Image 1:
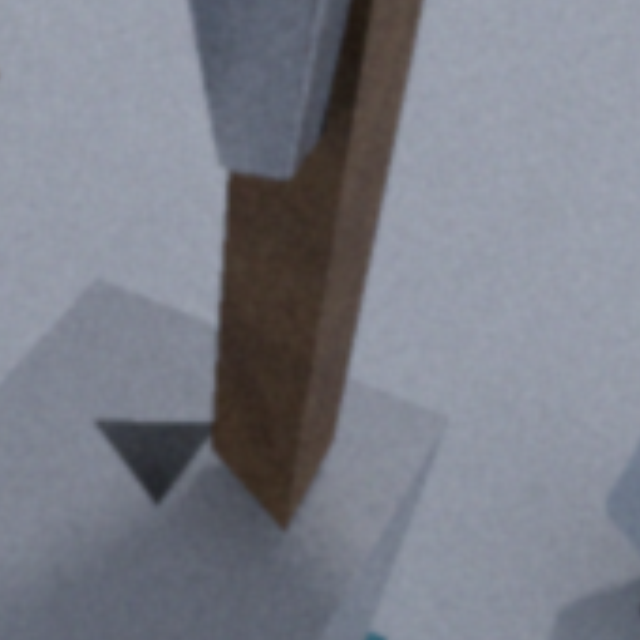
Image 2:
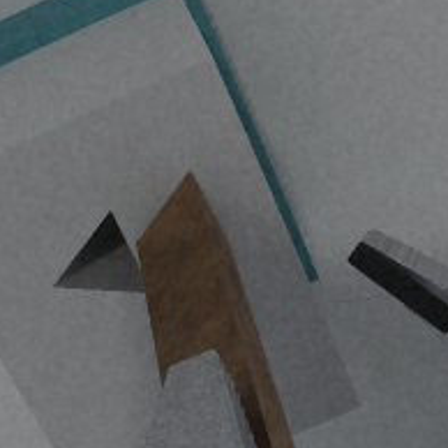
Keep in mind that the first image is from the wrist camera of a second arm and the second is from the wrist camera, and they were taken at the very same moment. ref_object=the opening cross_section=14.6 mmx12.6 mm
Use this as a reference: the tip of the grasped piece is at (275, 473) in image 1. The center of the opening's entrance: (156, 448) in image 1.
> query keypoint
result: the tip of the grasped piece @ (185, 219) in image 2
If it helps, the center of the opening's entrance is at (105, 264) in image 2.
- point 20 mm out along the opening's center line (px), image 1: (169, 312)
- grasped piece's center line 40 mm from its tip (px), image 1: (319, 170)
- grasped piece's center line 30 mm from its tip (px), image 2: (218, 342)
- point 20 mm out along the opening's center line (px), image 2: (111, 332)
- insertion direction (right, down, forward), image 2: [-0.09, -0.40, 0.91]
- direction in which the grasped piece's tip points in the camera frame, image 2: [-0.11, -0.49, 0.87]
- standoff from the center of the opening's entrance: 1.8 mm
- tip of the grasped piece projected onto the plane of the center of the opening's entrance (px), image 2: (184, 214)
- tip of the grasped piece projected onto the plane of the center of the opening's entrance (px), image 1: (273, 483)
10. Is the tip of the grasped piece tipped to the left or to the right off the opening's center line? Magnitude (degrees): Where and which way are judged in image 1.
right, 3°
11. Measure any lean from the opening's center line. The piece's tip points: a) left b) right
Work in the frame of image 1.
b
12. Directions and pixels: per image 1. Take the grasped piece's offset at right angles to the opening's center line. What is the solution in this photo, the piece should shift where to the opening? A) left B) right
A
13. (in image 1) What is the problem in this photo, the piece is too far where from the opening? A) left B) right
B
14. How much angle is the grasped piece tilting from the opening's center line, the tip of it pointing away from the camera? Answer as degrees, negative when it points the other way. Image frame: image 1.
5
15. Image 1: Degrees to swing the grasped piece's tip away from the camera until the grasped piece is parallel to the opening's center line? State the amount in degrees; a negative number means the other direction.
-5
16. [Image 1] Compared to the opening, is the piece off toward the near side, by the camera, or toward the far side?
Toward the near side, 2.7 mm.
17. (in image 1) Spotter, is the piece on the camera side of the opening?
Yes
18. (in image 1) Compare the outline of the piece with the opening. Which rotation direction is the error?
Counterclockwise
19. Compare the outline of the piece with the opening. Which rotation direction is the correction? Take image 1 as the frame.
Clockwise
